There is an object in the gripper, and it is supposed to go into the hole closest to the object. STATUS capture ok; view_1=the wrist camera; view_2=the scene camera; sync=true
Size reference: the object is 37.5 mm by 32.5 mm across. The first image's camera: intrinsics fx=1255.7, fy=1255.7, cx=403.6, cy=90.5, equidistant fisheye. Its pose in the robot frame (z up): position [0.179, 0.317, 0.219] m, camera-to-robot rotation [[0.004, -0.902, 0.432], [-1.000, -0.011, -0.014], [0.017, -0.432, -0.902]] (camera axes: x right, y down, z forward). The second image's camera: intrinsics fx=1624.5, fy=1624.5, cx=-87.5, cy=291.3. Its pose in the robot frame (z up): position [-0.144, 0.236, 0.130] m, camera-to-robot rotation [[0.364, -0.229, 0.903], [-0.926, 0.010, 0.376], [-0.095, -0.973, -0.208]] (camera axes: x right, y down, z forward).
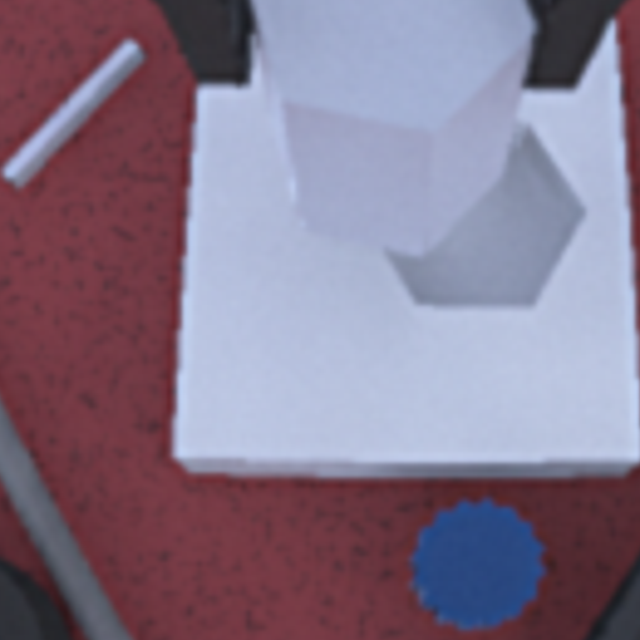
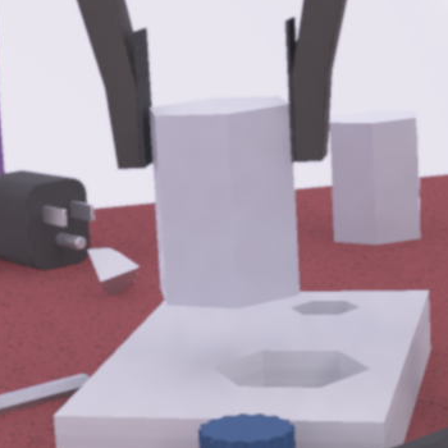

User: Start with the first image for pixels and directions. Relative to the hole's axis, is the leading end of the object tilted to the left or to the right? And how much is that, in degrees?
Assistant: 0°
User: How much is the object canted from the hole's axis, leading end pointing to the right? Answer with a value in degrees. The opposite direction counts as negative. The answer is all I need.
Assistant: 0
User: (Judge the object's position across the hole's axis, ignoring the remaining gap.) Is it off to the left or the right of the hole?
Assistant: left
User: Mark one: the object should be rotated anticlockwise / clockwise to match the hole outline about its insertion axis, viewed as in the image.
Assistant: anticlockwise
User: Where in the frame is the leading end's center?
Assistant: (386, 149)
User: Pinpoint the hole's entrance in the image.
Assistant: (473, 211)
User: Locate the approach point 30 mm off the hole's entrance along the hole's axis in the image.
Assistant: (487, 141)
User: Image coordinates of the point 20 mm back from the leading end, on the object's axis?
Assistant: (387, 94)
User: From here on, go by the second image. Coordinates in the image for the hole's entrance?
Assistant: (290, 368)
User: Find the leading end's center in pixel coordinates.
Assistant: (228, 292)
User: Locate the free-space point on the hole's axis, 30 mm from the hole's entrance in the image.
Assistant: (284, 250)
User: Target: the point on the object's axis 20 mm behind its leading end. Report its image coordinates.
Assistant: (224, 214)
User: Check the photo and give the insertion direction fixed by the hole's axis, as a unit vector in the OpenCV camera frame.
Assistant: [0.10, 0.97, 0.21]
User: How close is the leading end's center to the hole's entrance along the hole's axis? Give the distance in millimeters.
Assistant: 18.9 mm
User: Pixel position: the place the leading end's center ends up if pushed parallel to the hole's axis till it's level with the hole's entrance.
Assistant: (232, 364)
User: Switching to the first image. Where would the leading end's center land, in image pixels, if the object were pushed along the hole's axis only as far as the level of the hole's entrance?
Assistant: (386, 192)
